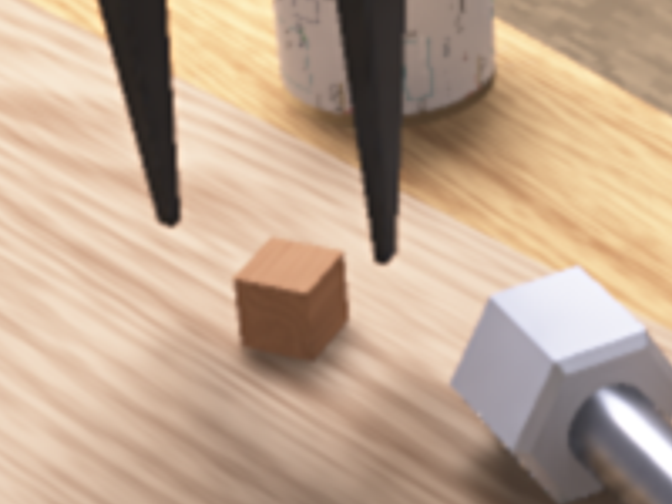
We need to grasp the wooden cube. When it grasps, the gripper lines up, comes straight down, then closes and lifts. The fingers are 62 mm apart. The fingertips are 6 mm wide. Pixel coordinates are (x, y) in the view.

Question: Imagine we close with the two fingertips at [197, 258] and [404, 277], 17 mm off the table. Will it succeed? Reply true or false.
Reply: true
